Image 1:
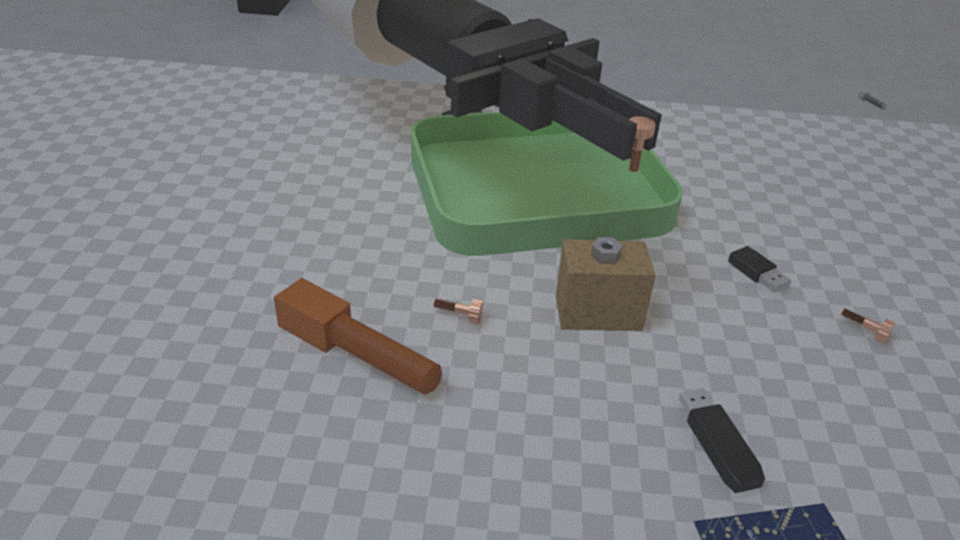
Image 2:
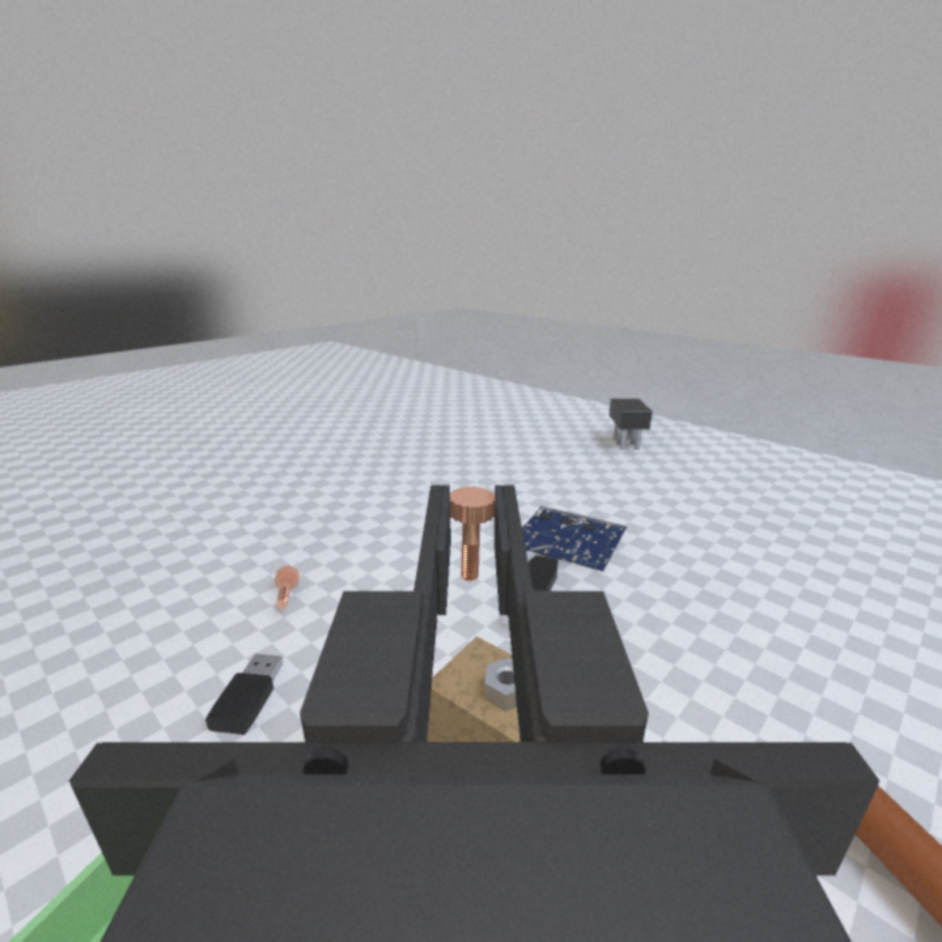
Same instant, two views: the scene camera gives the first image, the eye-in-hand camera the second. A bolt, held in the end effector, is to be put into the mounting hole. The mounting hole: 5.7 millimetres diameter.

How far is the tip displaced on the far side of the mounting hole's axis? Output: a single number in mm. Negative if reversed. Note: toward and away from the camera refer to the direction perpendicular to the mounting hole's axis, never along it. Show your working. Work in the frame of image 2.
Image 2: tip at [469, 576], mounting hole at [507, 675]
Image 1: tip at [633, 169], mounting hole at [607, 245]
Let g be the gap along the axis, d the offset away from image 2's camera, and s the offset to the right in image 2
s ≈ -11.2 mm
In image 2 it looks 24.5 mm out along the axis: 0.7 g + 0.71 d + 0.03 s = 24.5
In image 1 it looks 36.4 mm out along the axis: 0.82 g - 0.38 d - 0.44 s = 36.4
Solving: g = 37.5 mm, d = -2.0 mm
=> -2.0

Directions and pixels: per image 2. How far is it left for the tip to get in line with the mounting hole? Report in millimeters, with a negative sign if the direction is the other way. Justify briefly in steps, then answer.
Tip at [469, 576], mounting hole at [507, 675]
Gap along the axis ≈ 37.5 mm
Pushed straight in, it lands at [469, 679]
Its miss has a component of 37.2 px left
Scale that way ≈ 3.31 px/mm
Offset = 37.2 / 3.31 = 11.2 mm
=> -11.2
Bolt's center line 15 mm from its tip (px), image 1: [638, 141]
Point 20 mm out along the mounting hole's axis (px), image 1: [613, 210]
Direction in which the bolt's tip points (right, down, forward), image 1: [-0.03, 0.77, 0.64]
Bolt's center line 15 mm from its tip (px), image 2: [471, 528]
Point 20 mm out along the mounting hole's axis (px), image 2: [509, 623]
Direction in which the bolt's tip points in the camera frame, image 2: [-0.03, 0.91, 0.40]
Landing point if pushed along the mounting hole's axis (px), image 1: [621, 235]

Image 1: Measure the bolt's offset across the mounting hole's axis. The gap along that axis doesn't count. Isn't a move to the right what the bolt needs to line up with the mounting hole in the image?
No
